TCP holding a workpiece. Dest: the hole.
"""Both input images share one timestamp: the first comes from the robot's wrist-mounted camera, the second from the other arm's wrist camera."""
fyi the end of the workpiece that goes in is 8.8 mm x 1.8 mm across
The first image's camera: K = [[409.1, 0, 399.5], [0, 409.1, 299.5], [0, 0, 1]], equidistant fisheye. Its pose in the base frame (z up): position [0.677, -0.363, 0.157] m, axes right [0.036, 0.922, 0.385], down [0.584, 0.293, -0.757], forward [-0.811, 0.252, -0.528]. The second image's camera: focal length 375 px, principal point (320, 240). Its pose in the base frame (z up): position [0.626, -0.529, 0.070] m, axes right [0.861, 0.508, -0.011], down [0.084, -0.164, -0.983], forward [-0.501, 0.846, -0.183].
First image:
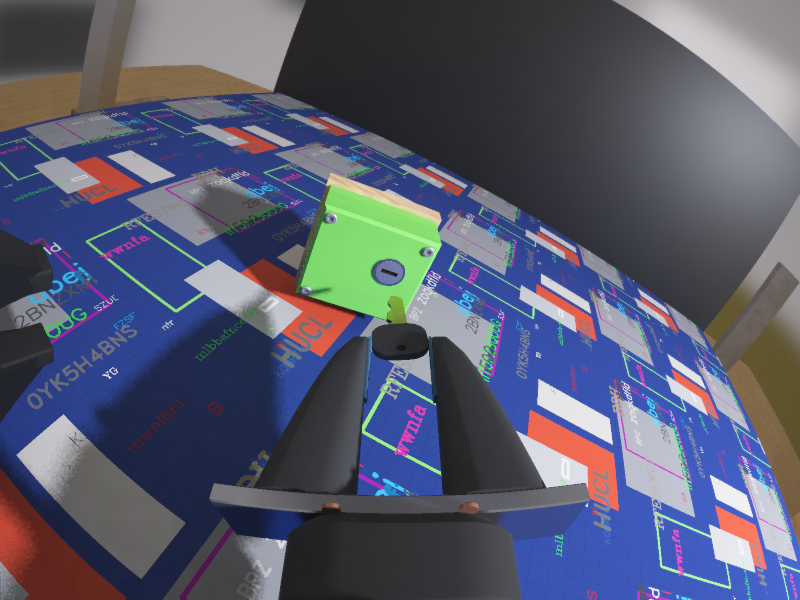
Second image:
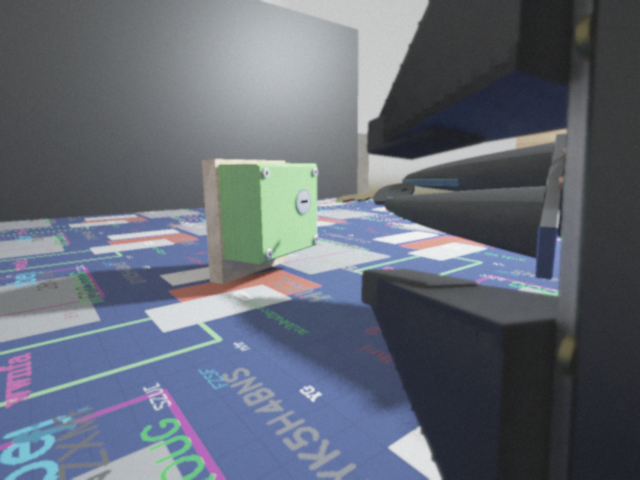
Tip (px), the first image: (392, 297)
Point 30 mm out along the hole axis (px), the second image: (343, 203)
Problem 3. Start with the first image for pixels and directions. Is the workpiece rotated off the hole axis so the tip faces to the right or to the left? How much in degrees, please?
3° left
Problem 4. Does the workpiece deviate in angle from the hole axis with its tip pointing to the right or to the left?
Left
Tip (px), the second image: (336, 201)
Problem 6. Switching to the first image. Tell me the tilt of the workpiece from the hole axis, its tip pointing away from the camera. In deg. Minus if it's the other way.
8
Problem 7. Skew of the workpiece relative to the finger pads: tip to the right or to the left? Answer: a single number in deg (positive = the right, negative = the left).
-5
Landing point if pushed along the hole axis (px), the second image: (304, 199)
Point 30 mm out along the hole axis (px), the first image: (390, 305)
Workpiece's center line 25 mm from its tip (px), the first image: (396, 323)
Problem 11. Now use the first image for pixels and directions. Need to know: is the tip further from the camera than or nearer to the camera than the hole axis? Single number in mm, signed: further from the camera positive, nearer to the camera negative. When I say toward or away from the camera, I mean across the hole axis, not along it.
-0.6
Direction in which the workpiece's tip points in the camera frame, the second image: [-0.85, 0.06, 0.53]
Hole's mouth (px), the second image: (304, 201)
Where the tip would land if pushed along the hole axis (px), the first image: (391, 271)
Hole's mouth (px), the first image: (389, 272)
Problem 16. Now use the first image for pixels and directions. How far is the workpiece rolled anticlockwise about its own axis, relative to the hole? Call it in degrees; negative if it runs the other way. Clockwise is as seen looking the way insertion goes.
23
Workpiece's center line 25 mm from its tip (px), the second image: (372, 196)
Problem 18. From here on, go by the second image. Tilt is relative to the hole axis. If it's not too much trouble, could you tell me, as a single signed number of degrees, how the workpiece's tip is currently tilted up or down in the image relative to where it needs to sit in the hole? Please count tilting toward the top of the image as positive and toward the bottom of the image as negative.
-8°
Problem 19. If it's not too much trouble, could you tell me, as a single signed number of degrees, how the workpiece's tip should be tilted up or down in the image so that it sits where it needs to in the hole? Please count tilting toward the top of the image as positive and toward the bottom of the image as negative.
+8°
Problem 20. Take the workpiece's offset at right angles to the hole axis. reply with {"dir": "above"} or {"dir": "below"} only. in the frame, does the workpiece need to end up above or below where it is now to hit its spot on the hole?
{"dir": "below"}
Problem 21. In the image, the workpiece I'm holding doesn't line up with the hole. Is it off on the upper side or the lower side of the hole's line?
upper
